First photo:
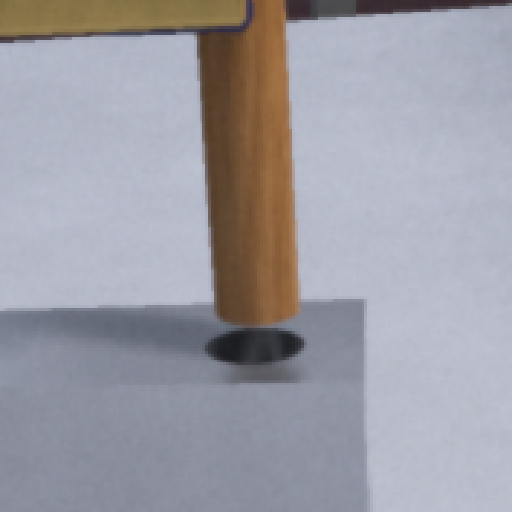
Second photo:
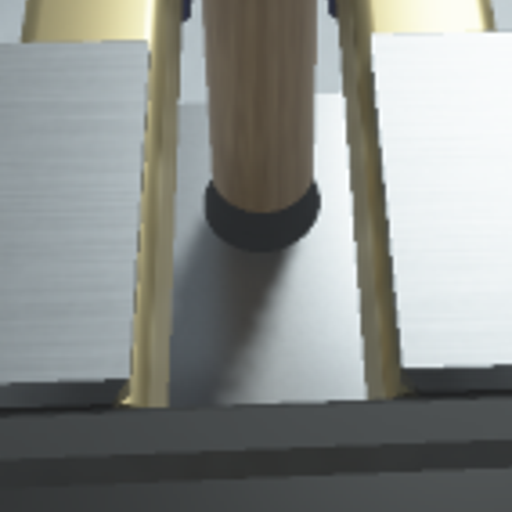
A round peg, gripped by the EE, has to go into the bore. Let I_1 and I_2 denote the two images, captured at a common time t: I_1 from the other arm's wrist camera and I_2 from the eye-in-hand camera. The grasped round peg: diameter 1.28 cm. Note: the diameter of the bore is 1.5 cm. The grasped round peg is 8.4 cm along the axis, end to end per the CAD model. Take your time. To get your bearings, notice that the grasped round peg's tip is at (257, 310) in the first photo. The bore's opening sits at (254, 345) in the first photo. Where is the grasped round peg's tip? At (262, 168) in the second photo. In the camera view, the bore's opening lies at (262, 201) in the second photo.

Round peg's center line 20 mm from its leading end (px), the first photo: (249, 183)
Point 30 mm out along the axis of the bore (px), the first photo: (243, 156)
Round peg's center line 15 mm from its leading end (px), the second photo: (261, 92)
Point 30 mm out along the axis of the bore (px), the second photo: (259, 46)
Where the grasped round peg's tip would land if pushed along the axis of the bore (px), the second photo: (263, 196)
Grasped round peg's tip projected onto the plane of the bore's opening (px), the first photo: (259, 346)

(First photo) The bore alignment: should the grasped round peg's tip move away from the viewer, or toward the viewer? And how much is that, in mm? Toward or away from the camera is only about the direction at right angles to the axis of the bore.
0 mm

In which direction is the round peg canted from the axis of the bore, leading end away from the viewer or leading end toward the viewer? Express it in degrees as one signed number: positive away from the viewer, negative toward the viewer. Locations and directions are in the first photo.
0

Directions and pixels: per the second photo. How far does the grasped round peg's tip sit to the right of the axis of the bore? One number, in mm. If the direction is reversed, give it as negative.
0
